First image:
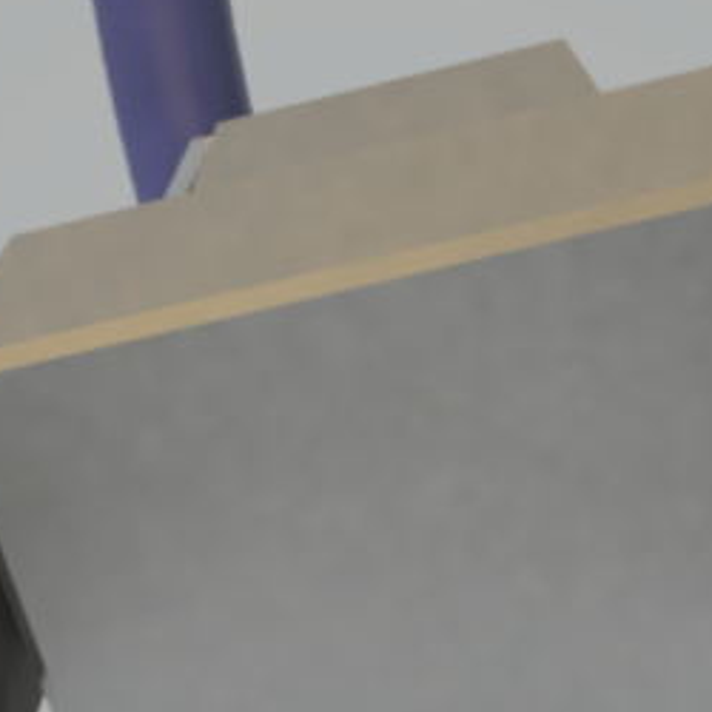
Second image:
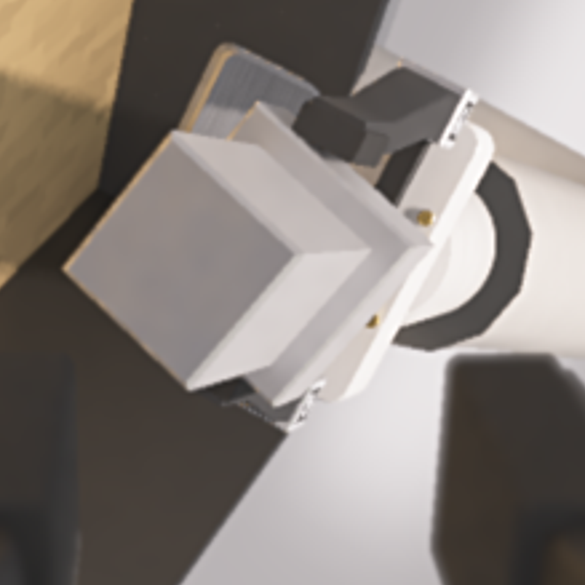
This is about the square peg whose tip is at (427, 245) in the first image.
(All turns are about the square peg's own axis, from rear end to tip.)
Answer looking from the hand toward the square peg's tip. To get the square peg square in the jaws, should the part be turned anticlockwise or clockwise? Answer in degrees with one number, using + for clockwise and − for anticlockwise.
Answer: 13.7

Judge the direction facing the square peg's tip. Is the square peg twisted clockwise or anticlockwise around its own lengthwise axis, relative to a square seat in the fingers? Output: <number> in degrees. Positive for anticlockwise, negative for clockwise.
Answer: -13.7

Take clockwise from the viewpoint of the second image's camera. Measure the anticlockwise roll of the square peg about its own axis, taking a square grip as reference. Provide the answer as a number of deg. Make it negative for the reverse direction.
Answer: -13.7

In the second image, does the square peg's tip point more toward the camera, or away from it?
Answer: Toward

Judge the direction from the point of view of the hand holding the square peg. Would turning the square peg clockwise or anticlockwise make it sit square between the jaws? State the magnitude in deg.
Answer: Clockwise, 13.7°
